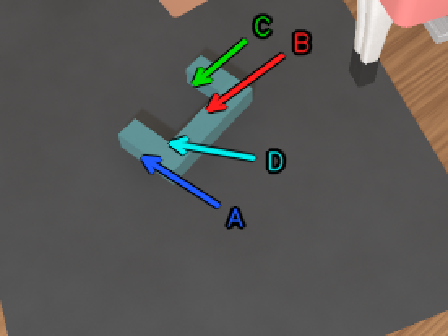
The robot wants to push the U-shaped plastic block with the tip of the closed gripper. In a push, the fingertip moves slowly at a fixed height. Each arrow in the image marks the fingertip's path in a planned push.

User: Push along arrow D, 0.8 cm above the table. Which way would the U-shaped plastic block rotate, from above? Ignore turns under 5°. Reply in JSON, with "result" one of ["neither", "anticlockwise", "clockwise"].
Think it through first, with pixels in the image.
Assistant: The push goes from (253, 157) to (172, 143).
In the image, it goes mostly left.
The center of mass is at (193, 121).
The push's line passes below the center of mass.
Pushing left, below the center of mass, turns it clockwise.
Answer: {"result": "clockwise"}
